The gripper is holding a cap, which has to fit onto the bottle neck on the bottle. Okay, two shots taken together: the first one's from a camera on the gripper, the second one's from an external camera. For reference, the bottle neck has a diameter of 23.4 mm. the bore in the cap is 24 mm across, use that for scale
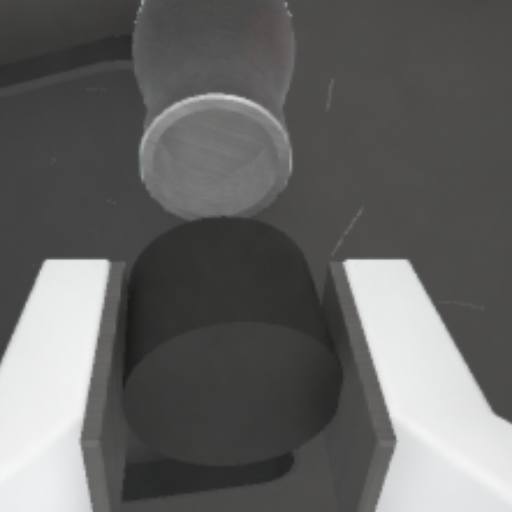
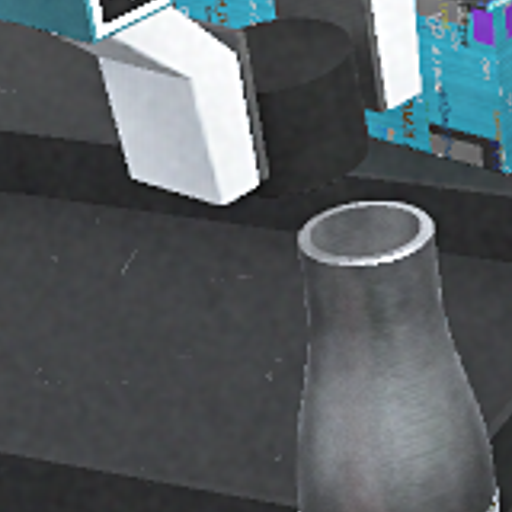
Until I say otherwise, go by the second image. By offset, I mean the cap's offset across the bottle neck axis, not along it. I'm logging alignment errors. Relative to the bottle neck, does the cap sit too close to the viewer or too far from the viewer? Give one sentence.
It sits too far from the viewer.

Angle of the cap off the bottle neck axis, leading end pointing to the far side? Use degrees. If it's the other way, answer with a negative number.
3

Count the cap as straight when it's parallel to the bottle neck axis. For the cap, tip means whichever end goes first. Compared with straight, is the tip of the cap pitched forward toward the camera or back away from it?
The tip is pitched back away from the camera.

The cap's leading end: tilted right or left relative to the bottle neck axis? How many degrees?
Right, 3 deg

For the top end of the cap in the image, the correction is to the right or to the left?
right

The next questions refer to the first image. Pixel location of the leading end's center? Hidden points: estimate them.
(219, 287)

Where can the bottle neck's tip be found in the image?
(215, 165)

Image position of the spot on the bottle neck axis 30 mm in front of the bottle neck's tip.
(217, 309)

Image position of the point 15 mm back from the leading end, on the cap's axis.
(229, 369)

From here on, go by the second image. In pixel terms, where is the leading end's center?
(292, 156)

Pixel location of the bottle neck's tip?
(365, 230)

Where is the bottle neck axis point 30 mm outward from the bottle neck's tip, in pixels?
(346, 69)

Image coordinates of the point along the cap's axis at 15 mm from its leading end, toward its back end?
(276, 79)

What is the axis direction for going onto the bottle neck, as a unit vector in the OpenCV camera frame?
[0.08, 0.88, 0.47]

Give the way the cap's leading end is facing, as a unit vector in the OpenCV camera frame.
[0.13, 0.84, 0.52]

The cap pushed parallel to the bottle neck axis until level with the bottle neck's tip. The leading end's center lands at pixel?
(299, 211)

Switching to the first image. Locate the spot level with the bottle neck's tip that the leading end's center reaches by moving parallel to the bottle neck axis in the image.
(218, 242)
